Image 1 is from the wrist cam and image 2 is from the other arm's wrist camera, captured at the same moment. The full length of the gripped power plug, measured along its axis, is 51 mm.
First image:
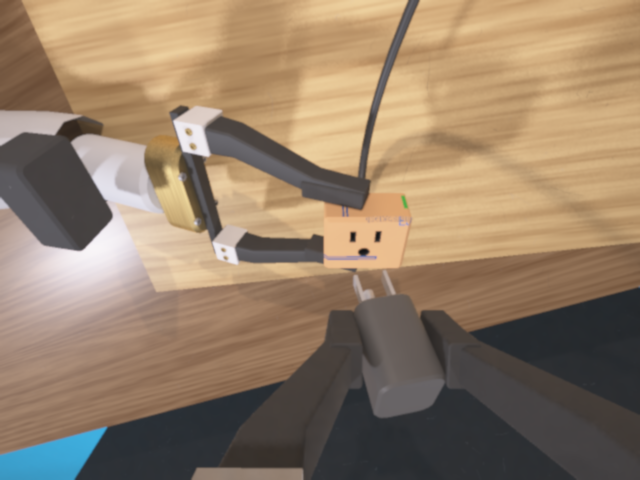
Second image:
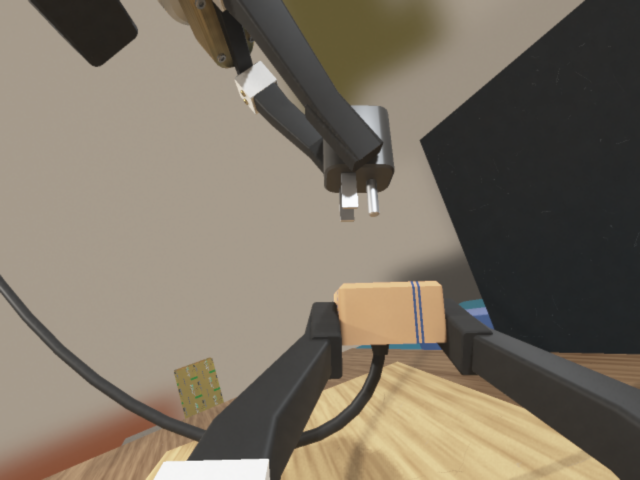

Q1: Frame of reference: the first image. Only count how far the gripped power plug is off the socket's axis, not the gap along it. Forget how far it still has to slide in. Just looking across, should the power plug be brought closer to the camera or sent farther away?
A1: farther away
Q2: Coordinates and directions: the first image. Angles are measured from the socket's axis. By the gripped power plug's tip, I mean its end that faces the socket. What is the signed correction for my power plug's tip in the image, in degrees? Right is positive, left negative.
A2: 10°
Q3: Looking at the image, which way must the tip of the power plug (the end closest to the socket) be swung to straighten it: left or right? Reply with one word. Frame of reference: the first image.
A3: right
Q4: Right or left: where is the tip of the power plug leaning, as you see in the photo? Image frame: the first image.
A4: left
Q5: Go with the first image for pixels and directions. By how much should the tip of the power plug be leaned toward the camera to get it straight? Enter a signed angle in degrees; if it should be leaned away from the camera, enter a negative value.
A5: -2°
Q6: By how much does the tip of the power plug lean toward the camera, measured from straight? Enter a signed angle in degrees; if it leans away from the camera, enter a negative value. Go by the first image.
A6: 2°
